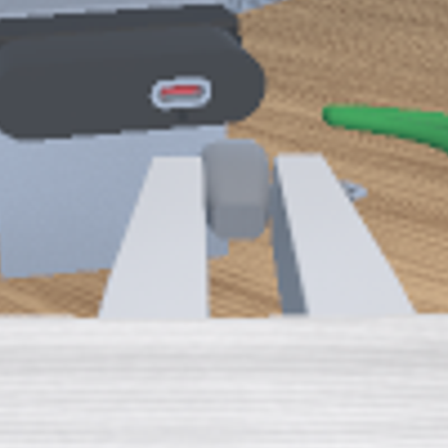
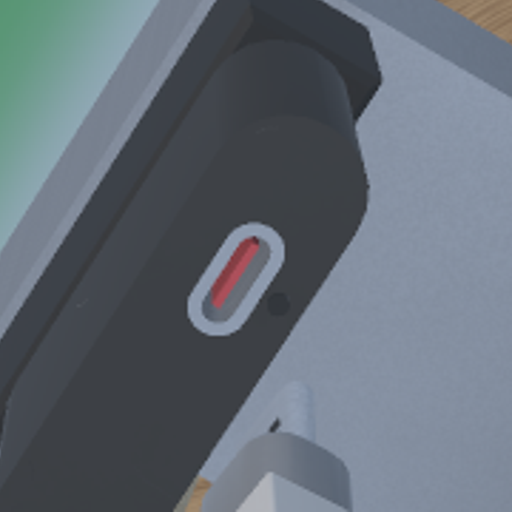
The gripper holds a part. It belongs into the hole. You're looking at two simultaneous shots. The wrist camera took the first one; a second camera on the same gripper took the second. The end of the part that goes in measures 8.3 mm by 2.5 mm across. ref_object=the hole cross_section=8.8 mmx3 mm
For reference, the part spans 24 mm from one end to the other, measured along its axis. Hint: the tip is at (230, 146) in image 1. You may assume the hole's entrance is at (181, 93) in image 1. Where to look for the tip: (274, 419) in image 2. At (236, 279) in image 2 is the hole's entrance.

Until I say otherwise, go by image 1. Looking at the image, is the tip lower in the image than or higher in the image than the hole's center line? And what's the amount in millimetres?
0.8 mm lower
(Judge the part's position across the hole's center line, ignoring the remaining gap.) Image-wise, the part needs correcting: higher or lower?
Higher
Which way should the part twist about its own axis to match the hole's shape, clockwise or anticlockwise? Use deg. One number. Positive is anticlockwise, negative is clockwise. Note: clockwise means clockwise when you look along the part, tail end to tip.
1
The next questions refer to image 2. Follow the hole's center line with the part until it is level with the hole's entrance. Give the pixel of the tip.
(260, 260)
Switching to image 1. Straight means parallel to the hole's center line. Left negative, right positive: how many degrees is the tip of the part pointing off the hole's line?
11°
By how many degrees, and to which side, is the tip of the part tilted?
11° to the right
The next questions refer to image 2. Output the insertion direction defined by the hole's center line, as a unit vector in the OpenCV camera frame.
[-0.04, -0.17, 0.98]
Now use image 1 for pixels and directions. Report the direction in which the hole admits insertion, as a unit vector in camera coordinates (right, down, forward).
[-0.19, -0.33, 0.93]
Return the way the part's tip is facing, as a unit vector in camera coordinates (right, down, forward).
[0.00, -0.41, 0.91]
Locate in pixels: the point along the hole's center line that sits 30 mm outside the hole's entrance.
(219, 149)
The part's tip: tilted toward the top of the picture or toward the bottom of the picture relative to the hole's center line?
Up
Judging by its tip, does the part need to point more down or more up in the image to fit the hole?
down
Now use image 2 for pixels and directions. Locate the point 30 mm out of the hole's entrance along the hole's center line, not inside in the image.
(247, 466)
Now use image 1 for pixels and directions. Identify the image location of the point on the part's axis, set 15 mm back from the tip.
(235, 189)
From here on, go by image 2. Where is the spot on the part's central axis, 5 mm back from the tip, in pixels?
(275, 469)
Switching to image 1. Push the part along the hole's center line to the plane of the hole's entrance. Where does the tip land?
(195, 96)
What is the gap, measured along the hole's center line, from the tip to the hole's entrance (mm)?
26.8
